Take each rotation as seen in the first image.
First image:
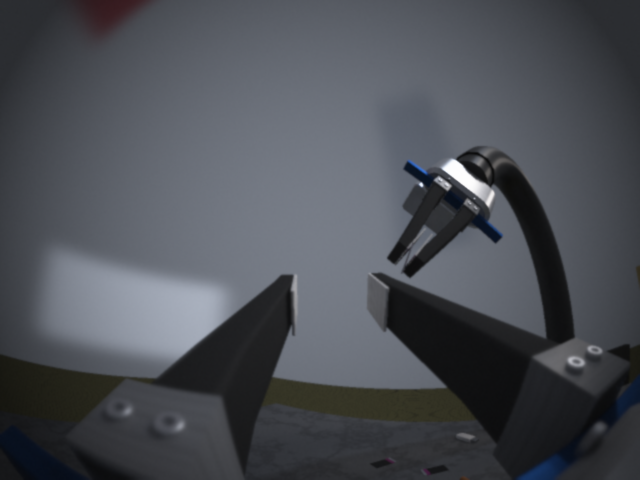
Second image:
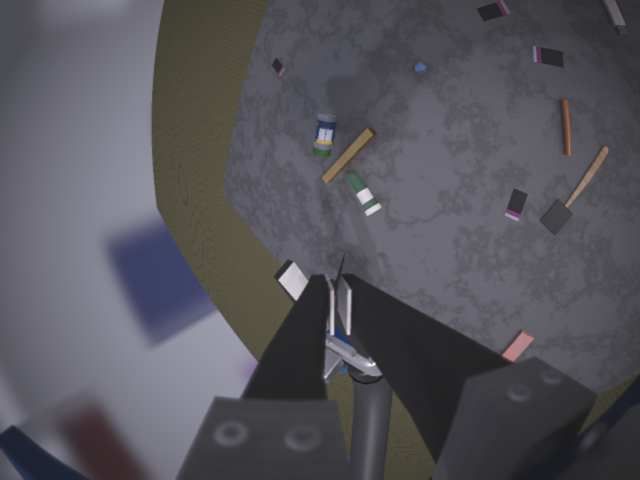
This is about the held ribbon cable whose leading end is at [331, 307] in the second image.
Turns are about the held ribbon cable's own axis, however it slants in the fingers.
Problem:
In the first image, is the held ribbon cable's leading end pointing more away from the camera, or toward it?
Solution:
Toward

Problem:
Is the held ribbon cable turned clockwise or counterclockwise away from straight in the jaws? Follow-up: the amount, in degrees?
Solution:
19° counterclockwise

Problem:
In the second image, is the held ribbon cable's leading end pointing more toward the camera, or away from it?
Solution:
Away
